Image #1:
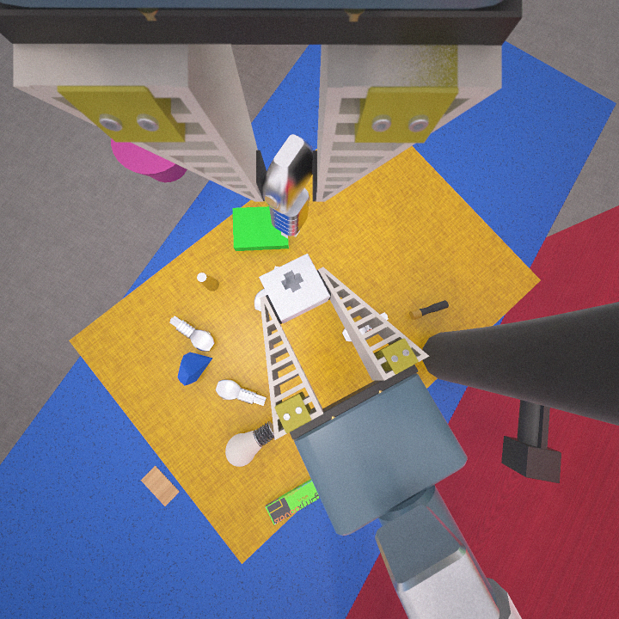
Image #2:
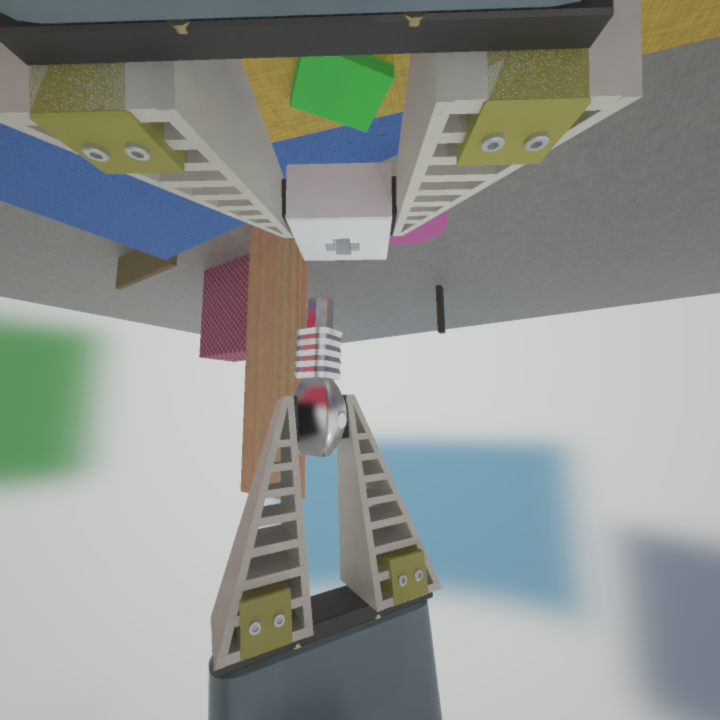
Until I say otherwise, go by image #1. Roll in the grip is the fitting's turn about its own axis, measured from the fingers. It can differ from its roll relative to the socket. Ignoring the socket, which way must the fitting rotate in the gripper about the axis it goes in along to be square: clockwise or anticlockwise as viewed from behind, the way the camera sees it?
anticlockwise
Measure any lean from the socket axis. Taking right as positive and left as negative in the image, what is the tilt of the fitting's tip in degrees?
-2°
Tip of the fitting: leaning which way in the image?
Left
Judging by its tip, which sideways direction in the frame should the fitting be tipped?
Right
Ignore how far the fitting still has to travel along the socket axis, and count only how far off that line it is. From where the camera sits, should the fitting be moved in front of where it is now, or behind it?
in front
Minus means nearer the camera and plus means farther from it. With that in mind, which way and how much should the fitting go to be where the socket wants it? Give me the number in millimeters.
-32.0 mm
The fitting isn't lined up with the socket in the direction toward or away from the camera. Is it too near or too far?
Too far
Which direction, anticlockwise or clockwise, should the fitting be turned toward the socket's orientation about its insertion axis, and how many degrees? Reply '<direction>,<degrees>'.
clockwise,31
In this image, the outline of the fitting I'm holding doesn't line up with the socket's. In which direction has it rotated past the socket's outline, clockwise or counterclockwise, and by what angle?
Counterclockwise, 31°.
